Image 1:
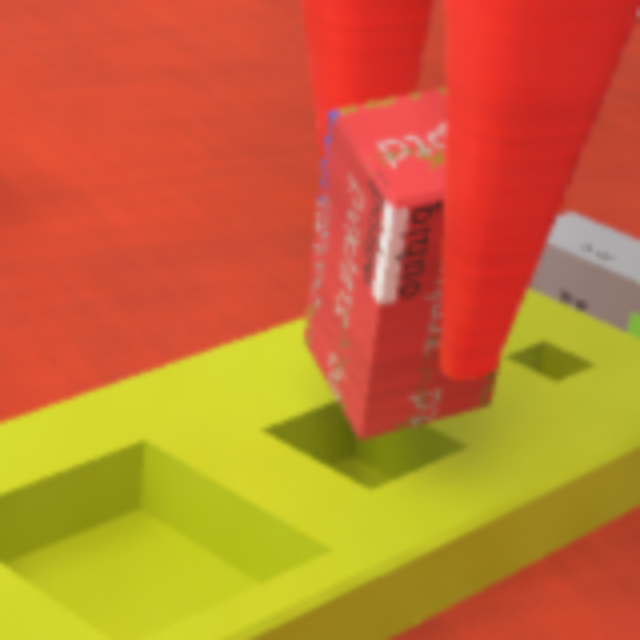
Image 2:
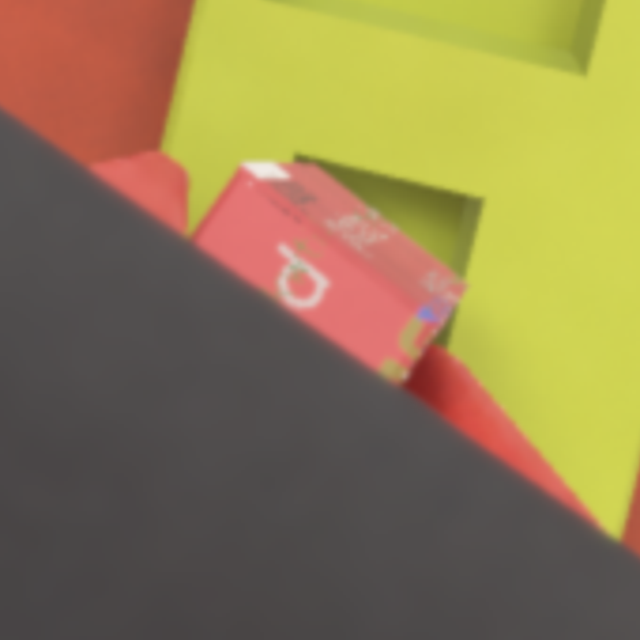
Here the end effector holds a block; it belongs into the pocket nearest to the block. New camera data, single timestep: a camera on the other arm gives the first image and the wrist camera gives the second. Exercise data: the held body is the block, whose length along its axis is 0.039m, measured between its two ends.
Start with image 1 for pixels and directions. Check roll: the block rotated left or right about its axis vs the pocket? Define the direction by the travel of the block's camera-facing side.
left
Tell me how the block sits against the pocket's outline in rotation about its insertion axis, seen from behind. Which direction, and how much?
Clockwise, 21.6 degrees
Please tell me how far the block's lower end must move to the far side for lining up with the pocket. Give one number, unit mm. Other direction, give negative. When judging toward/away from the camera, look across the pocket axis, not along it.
2.0
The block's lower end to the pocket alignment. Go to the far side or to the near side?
far side
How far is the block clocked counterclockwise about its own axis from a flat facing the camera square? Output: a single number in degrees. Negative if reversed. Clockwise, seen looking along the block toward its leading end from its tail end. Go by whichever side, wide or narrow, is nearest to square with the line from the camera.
31.1
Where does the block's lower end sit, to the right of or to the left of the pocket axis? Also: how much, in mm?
right, 2.8 mm
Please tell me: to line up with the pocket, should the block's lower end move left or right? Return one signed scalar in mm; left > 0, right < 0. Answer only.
2.8
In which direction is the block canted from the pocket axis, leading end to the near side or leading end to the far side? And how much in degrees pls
far side, 19.7 deg
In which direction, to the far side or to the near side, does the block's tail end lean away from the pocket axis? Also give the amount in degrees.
near side, 19.7 deg
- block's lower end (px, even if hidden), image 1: [395, 377]
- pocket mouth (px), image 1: [365, 438]
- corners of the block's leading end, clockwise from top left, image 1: [310, 348], [426, 319], [481, 407], [362, 439]
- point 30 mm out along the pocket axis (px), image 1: [393, 227]
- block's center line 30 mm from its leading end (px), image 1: [423, 200]
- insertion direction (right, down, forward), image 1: [-0.10, 0.87, 0.47]
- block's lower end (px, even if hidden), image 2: [335, 304]
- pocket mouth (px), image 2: [366, 269]
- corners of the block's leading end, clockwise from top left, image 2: [316, 175], [458, 286], [354, 437], [213, 321]
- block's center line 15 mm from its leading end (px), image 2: [312, 317]
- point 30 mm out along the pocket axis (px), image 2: [382, 406]
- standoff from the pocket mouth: 10.4 mm
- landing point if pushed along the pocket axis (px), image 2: [332, 262]
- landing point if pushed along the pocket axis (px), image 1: [385, 448]
